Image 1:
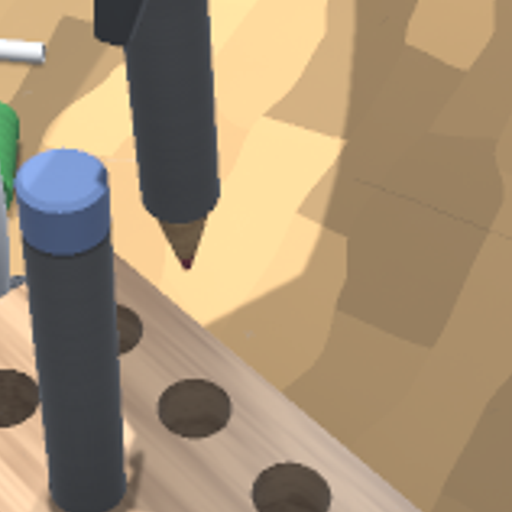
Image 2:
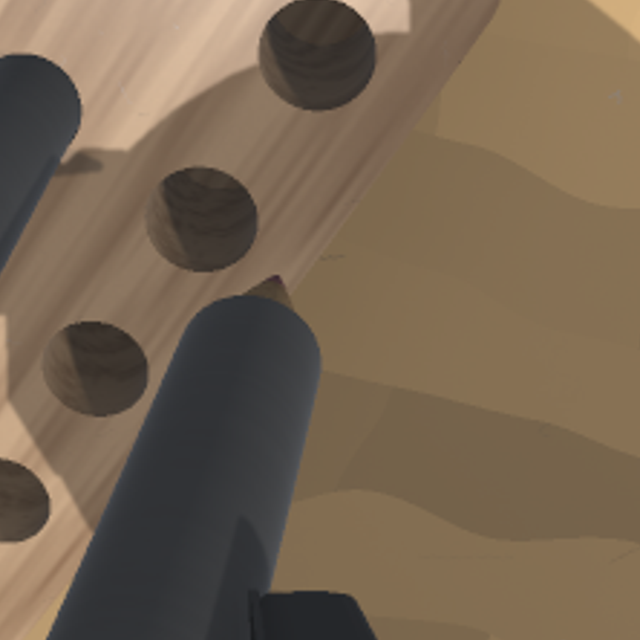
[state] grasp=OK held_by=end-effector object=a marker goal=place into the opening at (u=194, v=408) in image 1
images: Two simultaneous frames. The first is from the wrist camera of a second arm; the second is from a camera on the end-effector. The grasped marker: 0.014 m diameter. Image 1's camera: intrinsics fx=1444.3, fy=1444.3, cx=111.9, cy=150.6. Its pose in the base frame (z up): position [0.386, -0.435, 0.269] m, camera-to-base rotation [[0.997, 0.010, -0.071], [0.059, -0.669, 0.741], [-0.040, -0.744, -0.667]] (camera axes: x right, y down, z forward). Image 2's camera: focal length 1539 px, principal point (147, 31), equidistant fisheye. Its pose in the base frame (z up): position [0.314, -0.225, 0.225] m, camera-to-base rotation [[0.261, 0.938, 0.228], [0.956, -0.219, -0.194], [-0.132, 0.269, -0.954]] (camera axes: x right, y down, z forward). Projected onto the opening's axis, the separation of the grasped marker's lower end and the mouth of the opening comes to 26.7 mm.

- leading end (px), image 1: (187, 268)
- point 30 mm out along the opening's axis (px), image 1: (194, 303)
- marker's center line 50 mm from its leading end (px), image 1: (169, 68)
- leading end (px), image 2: (275, 280)
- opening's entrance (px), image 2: (201, 220)
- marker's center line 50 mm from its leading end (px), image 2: (195, 521)
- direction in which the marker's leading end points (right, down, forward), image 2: [0.20, -0.23, 0.95]
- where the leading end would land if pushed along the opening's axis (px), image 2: (287, 190)
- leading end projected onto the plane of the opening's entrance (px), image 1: (187, 361)
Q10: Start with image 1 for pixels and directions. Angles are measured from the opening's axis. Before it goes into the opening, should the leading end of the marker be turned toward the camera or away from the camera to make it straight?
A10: toward
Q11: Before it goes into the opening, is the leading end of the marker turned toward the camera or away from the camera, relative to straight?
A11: away
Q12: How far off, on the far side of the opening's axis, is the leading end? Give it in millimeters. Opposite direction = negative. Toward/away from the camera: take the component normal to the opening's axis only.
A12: 11.6
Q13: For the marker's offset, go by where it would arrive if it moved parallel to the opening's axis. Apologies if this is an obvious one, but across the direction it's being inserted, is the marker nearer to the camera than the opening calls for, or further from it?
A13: further
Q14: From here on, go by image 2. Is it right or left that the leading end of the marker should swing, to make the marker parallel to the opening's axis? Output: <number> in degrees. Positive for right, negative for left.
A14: -4
